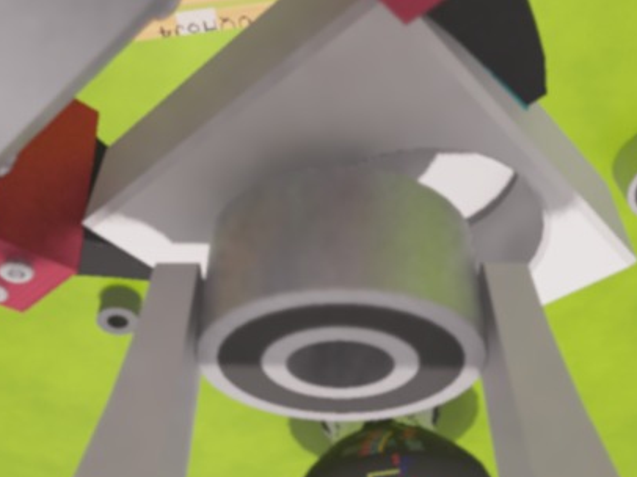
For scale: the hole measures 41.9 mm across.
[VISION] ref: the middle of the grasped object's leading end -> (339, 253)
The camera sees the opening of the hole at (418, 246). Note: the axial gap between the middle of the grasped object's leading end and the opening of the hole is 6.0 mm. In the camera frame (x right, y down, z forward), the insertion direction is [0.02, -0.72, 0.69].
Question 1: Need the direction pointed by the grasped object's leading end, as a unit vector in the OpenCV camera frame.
[0.02, -0.80, 0.60]
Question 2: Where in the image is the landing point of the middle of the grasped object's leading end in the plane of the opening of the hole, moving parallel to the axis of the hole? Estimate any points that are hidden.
(339, 226)
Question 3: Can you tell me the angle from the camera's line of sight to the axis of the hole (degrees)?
48.4
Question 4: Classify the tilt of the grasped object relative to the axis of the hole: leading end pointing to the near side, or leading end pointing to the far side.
Near side
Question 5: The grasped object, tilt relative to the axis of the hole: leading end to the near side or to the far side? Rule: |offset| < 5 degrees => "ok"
Near side
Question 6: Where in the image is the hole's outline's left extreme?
(297, 253)
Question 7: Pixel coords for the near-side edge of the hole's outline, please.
(418, 153)
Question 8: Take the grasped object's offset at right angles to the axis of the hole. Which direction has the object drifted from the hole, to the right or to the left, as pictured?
It has drifted to the left.
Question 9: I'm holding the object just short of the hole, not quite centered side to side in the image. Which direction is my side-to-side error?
Leftward.
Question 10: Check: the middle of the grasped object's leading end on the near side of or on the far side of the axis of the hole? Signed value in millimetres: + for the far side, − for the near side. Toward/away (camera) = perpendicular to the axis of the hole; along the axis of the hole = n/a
-6.3
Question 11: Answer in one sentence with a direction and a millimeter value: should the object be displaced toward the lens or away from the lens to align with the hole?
It should be displaced 6.3 mm away from the lens.
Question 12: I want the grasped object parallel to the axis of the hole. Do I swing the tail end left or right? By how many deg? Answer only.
1.0 degrees right
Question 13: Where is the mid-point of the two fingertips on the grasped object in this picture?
(339, 287)
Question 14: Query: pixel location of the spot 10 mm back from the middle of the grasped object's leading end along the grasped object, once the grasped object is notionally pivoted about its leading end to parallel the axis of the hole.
(340, 302)
